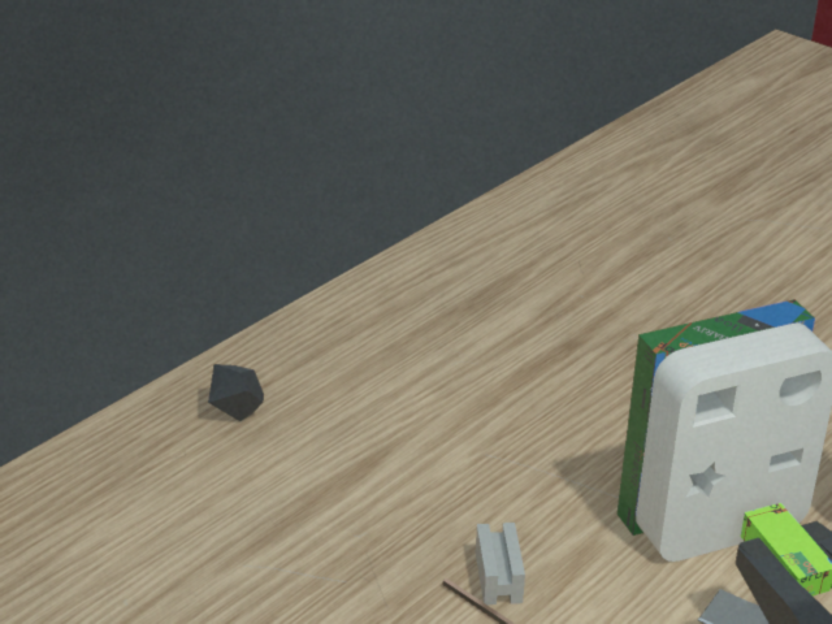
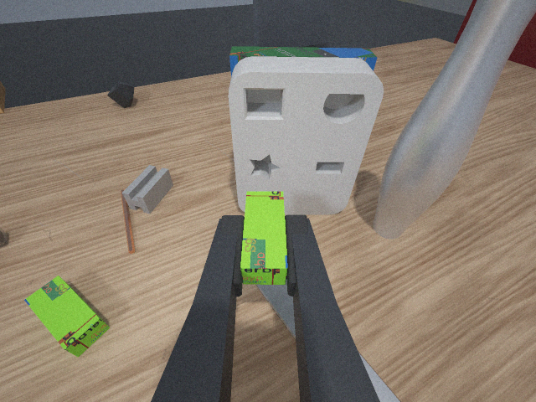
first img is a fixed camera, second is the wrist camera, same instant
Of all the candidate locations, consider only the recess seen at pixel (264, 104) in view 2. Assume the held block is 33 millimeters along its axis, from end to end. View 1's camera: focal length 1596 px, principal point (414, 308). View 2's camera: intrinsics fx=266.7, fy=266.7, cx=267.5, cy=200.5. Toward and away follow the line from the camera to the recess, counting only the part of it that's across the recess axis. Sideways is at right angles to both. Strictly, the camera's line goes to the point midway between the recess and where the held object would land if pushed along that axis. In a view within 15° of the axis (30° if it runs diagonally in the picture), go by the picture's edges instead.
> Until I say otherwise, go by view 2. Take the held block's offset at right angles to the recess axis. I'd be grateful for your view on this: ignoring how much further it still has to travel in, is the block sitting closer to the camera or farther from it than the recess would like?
farther
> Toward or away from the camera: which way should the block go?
Toward the camera
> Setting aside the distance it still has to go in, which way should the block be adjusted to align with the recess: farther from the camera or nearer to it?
Nearer
